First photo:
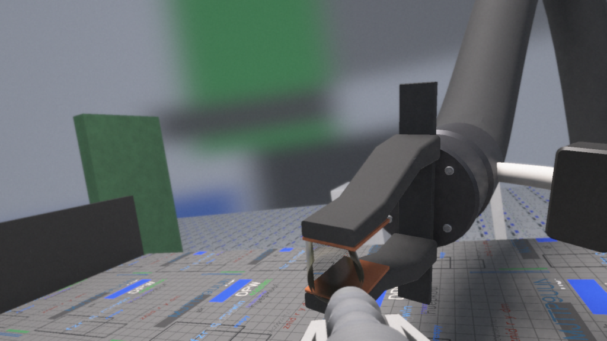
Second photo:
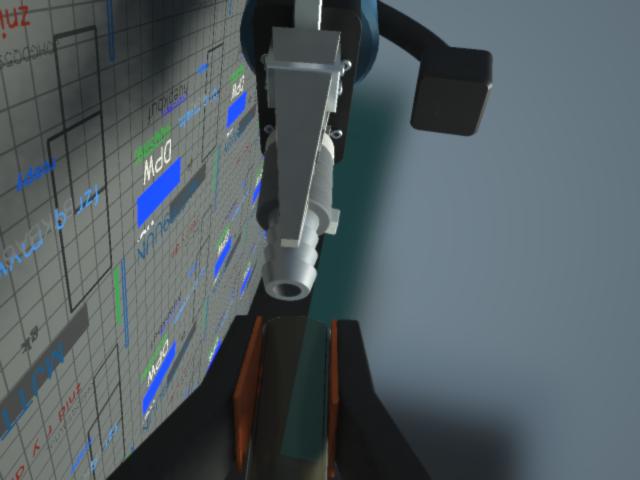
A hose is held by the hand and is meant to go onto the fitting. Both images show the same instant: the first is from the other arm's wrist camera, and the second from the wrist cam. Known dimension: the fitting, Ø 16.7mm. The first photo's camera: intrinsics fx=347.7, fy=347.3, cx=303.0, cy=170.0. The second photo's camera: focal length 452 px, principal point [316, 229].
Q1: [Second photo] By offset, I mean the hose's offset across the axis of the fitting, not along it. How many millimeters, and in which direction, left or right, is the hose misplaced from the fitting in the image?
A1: 3.7 mm, right
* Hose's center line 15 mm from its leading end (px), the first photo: [331, 258]
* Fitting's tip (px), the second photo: [287, 290]
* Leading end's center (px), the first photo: [335, 278]
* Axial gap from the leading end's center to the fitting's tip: 10.7 mm
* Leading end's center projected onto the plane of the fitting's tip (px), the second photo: [299, 295]
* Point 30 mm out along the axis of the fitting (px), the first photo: [338, 261]
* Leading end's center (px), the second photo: [297, 329]

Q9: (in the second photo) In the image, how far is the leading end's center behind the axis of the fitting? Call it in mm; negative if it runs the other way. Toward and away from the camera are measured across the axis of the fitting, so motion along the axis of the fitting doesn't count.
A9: 2.8

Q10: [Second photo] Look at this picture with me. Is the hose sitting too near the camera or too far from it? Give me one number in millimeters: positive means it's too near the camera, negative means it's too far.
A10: -2.8 mm
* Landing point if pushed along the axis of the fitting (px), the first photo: [339, 295]
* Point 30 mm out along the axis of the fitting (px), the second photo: [277, 395]
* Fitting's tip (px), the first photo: [349, 305]
